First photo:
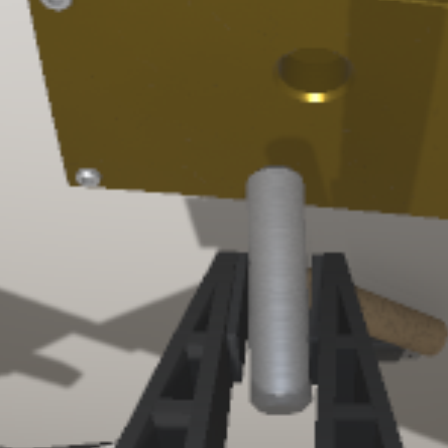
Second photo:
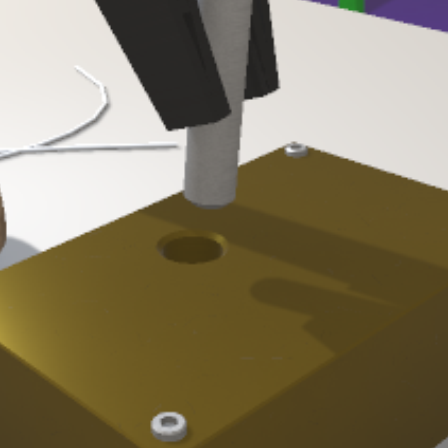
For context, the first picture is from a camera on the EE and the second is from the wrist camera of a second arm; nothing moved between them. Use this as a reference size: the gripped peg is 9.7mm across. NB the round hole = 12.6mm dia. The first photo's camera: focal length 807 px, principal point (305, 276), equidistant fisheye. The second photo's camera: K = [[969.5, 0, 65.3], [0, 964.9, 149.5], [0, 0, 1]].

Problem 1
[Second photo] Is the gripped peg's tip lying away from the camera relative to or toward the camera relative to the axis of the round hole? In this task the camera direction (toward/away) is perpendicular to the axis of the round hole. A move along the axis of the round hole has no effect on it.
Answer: toward

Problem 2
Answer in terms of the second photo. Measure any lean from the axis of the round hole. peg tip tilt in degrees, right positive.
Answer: -5

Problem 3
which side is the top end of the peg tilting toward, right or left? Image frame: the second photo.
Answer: right

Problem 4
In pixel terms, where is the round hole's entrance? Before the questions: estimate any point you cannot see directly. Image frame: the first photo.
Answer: (314, 75)

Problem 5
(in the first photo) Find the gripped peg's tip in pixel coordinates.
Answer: (275, 175)

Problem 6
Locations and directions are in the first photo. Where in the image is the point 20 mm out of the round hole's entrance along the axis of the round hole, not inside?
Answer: (310, 168)

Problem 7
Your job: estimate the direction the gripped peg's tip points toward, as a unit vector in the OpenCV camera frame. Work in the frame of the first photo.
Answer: [-0.04, -0.92, 0.40]

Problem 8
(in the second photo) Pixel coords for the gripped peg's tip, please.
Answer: (208, 201)

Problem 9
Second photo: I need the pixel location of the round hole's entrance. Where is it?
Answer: (192, 246)

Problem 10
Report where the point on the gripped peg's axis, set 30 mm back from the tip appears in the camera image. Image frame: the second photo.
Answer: (220, 48)

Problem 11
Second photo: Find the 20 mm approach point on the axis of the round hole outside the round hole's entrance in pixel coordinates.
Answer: (189, 157)

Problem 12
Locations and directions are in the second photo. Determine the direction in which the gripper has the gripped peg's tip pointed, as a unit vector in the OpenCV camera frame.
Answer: [-0.01, 0.93, 0.37]

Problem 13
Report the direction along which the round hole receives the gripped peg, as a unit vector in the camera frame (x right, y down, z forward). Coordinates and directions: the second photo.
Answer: [0.08, 0.92, 0.38]

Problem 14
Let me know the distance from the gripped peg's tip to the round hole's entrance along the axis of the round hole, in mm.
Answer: 15.3 mm

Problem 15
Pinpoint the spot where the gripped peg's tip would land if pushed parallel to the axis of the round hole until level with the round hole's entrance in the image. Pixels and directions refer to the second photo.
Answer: (210, 271)

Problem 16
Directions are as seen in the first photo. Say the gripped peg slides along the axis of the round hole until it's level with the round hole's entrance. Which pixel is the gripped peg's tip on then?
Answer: (279, 107)
